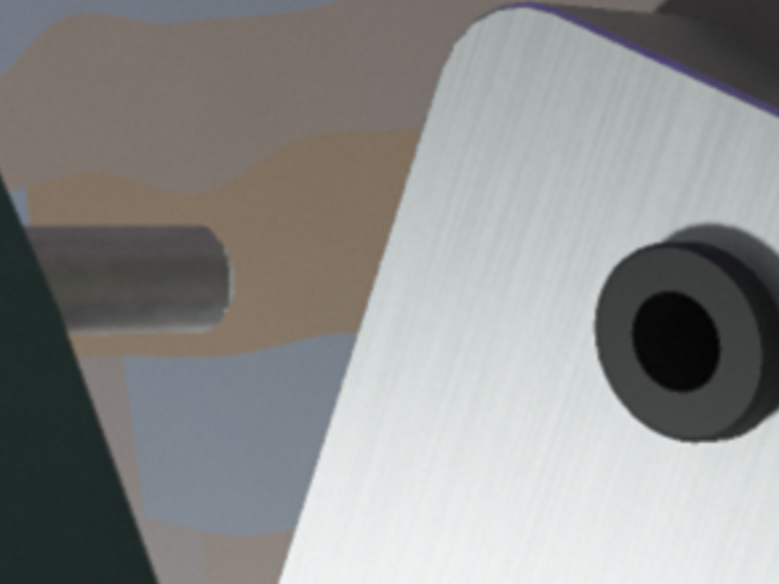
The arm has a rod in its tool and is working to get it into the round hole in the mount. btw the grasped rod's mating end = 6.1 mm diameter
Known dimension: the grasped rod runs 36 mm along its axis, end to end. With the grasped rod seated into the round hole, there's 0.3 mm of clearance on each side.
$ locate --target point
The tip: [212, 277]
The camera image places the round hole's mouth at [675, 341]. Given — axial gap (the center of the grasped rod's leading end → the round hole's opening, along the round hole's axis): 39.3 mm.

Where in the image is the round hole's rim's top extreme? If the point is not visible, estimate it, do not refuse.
[667, 290]
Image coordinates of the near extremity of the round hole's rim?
[720, 340]
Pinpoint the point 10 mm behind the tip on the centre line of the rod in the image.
[65, 279]
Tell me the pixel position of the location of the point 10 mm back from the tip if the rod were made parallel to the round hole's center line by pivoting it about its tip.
[86, 280]
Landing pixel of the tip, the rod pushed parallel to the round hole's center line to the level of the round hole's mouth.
[611, 267]
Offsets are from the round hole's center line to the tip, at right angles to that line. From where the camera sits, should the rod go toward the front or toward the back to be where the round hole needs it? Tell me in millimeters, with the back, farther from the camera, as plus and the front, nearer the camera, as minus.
-4 mm
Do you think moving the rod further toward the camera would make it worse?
No
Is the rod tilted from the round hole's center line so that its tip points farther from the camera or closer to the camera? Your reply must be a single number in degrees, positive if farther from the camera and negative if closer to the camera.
-12
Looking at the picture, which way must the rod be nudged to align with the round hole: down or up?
Down
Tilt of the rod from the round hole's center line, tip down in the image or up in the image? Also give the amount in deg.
down, 1°
